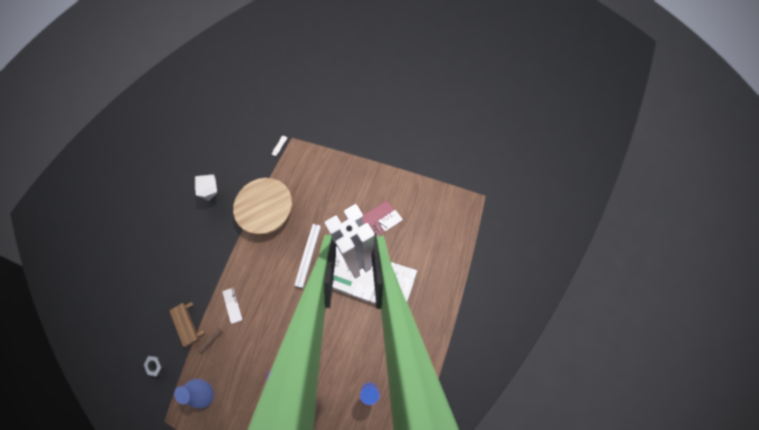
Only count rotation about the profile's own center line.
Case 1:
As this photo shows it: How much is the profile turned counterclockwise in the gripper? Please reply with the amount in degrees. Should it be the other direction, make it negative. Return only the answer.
31

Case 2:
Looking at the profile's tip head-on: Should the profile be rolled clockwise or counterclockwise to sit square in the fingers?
counterclockwise

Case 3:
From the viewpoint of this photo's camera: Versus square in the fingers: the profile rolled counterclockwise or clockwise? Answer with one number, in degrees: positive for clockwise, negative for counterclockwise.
-31

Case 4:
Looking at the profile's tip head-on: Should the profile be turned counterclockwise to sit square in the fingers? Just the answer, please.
yes
